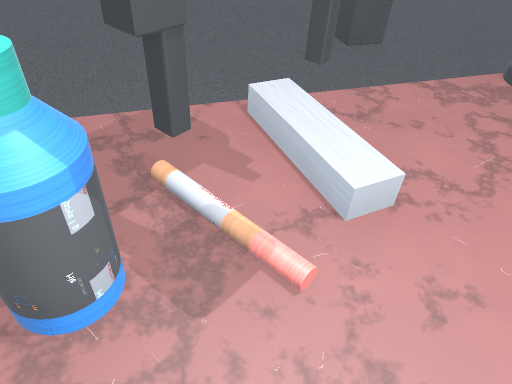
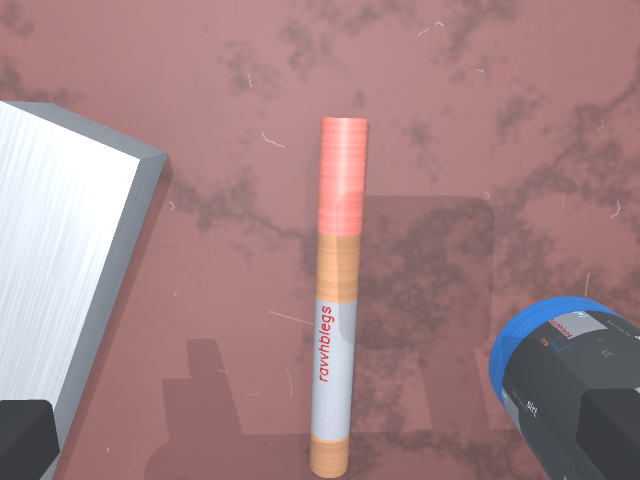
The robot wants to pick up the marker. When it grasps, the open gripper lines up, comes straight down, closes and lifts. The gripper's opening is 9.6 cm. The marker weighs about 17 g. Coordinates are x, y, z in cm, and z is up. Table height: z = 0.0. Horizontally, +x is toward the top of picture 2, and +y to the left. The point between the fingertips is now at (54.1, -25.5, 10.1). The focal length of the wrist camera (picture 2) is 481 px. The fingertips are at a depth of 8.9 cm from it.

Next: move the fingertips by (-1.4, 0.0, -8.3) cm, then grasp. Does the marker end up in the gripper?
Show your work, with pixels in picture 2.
Open fingertips: (181, 317) and (449, 313)
Their height above the table: 1.9 cm
Way in: clear.
Between the pads: nothing. They close 0.3 cm short of it.
Answer: No
